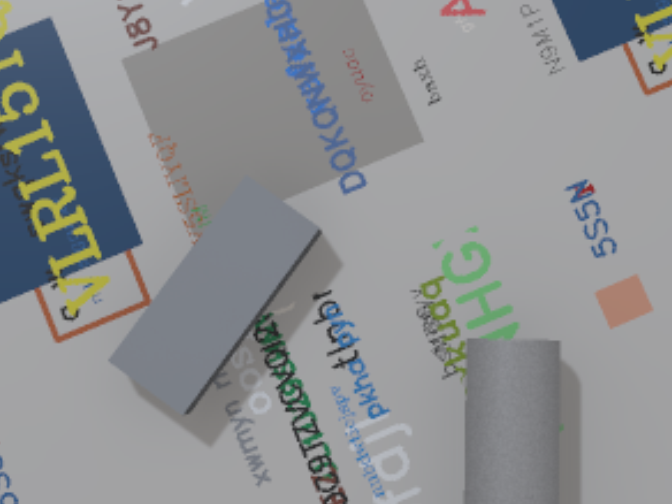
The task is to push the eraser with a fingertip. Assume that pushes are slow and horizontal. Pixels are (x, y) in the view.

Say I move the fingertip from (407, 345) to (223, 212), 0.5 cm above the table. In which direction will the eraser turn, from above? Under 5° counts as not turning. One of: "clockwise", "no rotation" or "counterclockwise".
counterclockwise
